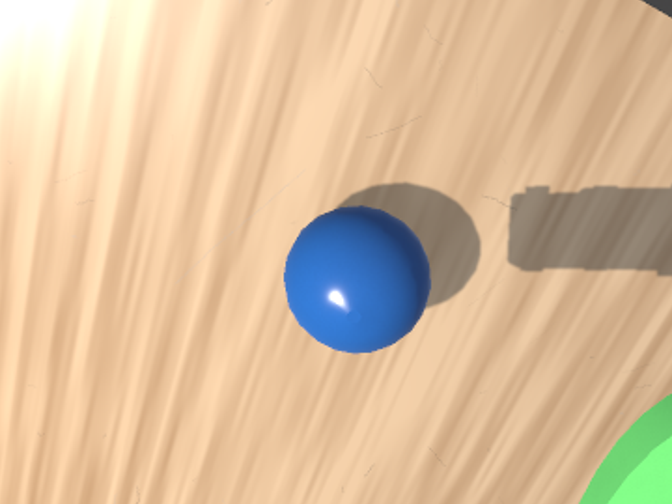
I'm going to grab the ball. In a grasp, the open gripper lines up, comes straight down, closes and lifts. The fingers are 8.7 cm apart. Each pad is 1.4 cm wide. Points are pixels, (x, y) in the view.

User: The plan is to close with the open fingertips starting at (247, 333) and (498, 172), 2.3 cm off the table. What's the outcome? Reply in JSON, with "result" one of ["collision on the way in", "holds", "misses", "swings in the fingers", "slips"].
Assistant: {"result": "holds"}
